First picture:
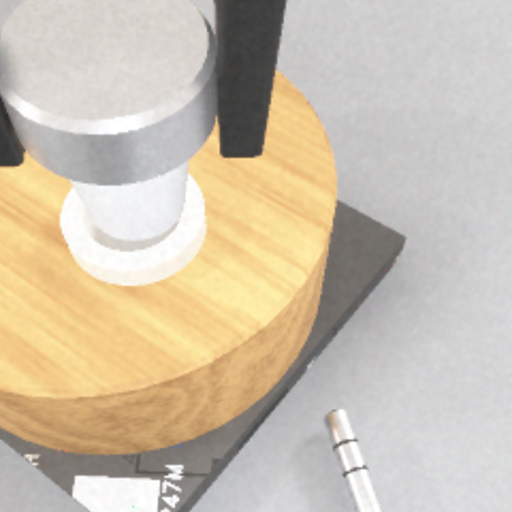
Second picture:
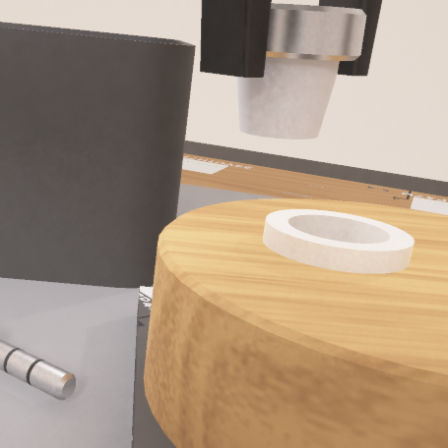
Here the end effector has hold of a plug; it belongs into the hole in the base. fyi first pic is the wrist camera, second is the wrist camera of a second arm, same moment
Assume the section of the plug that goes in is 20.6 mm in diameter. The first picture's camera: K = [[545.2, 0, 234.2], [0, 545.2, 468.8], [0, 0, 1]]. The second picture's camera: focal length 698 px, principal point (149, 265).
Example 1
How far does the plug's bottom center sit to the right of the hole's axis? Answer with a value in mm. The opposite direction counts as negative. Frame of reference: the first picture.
1.3
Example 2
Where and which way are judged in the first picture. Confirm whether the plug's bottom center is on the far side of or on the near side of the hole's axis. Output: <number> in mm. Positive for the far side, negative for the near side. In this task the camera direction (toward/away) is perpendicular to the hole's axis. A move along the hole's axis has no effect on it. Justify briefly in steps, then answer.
The first picture: bottom at (136, 201), hole at (132, 211)
The second picture: bottom at (278, 132), hole at (338, 228)
Let g be the gap along the axis, d the offset away from the first picture's camera, and s the offset to the right in the first picture
s ≈ 1.3 mm
In the first picture it looks 1.4 mm out along the axis: 0.73 g + 0.69 d = 1.4
In the second picture it looks 18.0 mm out along the axis: 0.97 g - 0.08 d - 0.22 s = 18.0
Solving: g = 17.5 mm, d = -16.5 mm
So: -16.5
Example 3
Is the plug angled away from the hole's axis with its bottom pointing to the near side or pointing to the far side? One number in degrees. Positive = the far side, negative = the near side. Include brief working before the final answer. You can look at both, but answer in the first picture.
If it were straight, the plug would be seen about 47° from end-on
It's seen about 46° from end-on
Its top leans 47 - 46 = 1° to the near side, so its bottom points to the far side
So: 1
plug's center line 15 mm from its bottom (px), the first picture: (119, 119)
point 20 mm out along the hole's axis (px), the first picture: (108, 122)
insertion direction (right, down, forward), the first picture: [0.04, 0.34, 0.94]
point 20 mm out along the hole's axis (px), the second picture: (356, 132)
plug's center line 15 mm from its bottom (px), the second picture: (287, 59)
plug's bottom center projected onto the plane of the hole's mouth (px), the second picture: (266, 211)
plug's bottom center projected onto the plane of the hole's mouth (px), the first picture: (154, 271)
